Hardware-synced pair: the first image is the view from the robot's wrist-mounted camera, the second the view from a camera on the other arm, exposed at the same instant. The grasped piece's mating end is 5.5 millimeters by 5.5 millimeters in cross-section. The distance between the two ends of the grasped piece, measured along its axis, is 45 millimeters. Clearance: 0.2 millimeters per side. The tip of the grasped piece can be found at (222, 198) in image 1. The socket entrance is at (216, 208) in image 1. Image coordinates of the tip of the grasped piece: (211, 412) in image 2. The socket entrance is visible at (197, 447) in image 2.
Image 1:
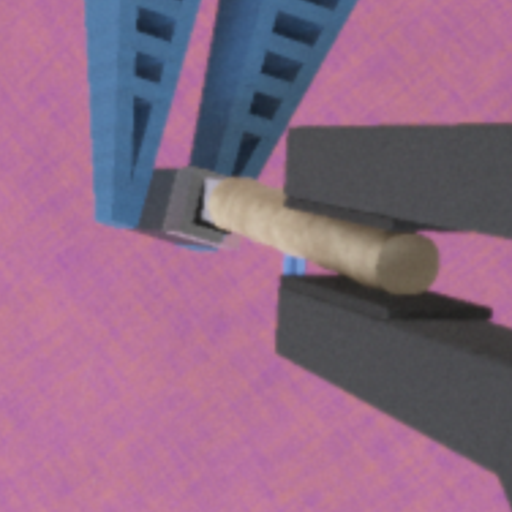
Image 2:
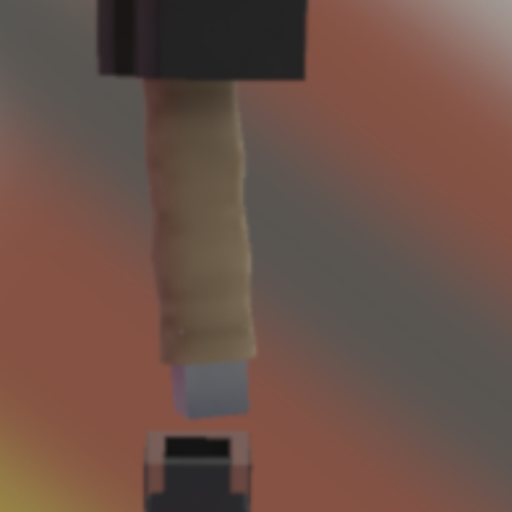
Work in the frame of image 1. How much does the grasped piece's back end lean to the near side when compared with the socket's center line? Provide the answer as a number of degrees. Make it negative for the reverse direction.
-2.1
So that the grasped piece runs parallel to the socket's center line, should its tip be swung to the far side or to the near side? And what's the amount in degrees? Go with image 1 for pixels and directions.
2.1° to the far side
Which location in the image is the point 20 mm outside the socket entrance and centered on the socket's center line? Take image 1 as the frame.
(282, 210)
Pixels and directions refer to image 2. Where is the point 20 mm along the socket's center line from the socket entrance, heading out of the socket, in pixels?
(198, 227)
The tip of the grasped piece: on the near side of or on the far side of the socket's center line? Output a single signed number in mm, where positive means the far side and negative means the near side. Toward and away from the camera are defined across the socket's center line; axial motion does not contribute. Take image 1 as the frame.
-1
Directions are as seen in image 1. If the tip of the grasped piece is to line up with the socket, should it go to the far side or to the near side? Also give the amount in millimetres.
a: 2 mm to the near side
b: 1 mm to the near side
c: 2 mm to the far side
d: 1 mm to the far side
d
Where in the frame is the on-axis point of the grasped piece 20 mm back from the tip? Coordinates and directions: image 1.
(293, 223)
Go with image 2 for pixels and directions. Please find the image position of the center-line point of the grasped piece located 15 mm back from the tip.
(200, 243)
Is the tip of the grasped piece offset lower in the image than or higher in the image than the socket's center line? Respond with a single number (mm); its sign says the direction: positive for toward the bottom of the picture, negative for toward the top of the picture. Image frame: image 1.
-1
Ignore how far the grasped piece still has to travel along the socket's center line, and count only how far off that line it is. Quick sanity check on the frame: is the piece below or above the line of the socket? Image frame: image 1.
Above
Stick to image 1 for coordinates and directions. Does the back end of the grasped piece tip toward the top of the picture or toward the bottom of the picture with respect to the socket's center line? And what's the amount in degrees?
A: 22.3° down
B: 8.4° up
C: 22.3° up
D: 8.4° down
D
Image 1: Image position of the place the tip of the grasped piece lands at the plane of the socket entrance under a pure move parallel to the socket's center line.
(211, 197)
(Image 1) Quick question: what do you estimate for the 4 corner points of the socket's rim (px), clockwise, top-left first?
(202, 181), (241, 193), (230, 235), (192, 223)
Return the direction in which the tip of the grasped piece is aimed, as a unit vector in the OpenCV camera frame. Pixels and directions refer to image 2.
[0.07, 0.99, 0.10]
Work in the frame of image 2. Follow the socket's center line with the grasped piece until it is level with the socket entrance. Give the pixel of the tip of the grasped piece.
(211, 451)
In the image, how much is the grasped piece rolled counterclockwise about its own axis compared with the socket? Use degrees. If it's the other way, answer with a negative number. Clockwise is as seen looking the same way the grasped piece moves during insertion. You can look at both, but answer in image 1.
13.8
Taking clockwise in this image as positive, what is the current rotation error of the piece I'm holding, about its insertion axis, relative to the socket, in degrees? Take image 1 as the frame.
-13.8°
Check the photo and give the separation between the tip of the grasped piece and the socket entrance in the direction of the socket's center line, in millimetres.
4
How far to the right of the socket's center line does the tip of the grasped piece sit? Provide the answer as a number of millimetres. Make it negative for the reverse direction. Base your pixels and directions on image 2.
1
